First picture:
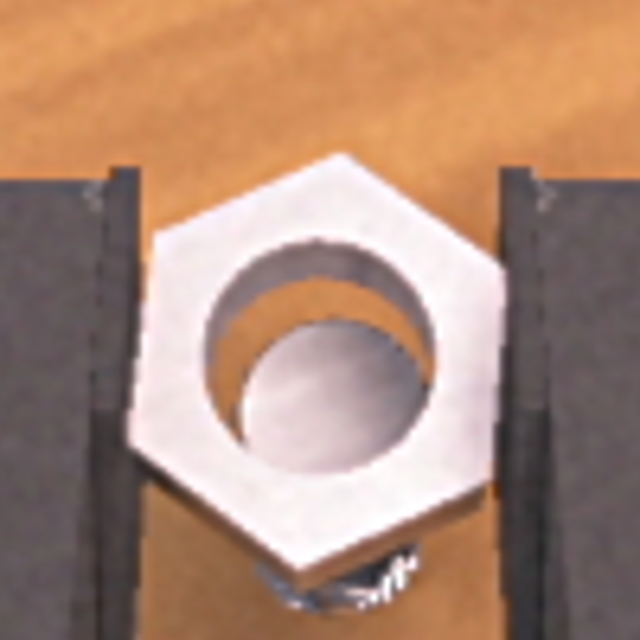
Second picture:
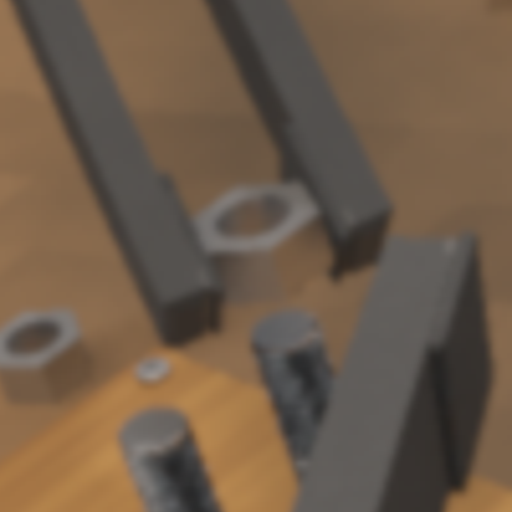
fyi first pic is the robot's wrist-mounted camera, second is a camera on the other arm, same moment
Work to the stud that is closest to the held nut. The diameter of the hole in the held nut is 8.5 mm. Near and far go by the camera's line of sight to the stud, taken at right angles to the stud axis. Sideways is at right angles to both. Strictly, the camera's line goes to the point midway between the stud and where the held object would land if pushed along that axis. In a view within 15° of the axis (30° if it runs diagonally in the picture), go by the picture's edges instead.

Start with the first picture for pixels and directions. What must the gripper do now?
Move the held nut 0.6 mm to the right. Then slide it straight on.
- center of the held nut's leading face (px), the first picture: [319, 392]
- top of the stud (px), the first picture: [335, 415]
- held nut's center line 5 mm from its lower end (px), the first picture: [319, 365]
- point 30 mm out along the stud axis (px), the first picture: [338, 239]
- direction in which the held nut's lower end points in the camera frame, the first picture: [0.00, 0.40, 0.92]
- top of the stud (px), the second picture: [282, 328]
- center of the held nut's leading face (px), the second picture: [269, 271]
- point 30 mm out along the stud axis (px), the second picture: [209, 83]
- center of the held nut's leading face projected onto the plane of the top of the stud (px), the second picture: [286, 324]
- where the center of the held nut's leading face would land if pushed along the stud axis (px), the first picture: [319, 426]
